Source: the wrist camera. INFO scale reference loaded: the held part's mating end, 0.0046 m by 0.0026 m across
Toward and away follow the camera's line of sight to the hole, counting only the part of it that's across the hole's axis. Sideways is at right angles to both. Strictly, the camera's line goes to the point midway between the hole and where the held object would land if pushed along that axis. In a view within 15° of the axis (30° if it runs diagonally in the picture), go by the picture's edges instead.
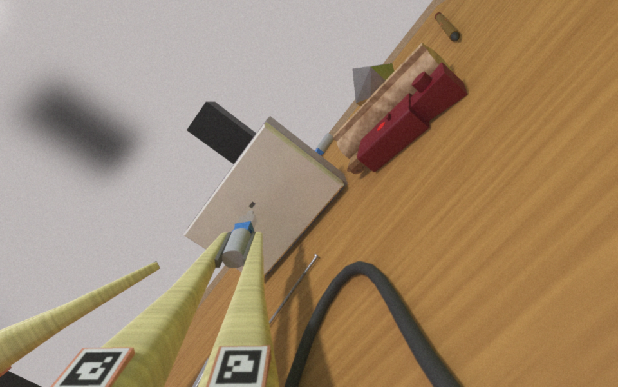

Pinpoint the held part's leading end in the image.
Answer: (251, 211)
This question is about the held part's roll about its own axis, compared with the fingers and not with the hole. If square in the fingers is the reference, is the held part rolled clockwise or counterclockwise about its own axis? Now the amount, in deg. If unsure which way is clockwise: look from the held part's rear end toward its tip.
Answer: Can't tell exactly from this view: probably between 23° clockwise and 20° counterclockwise. A closer look or another angle would help.
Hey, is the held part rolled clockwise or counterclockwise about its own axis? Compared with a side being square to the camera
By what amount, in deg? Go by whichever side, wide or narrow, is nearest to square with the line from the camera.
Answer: Unclear from this view: somewhere between 21° counterclockwise and 64° counterclockwise. I'd look again from closer, or from another side.
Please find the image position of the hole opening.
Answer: (252, 205)
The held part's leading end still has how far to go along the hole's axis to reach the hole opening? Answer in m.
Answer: 0.0112 m
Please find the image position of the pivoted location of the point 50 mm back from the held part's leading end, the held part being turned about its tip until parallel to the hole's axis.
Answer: (237, 244)
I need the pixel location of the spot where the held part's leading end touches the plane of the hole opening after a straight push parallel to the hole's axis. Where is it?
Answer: (253, 205)
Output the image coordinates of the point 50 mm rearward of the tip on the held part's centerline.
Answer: (235, 252)
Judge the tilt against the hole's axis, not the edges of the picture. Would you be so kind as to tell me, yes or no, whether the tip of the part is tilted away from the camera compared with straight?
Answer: No
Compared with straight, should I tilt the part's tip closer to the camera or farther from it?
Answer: Farther from the camera.
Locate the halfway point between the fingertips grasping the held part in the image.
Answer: (242, 235)
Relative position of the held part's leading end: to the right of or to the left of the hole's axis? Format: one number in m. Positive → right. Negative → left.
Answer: 0.0011
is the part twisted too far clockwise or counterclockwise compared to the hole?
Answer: clockwise
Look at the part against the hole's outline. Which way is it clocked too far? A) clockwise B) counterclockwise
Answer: A
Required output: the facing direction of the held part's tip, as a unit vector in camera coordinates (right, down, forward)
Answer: [0.03, -0.44, 0.90]
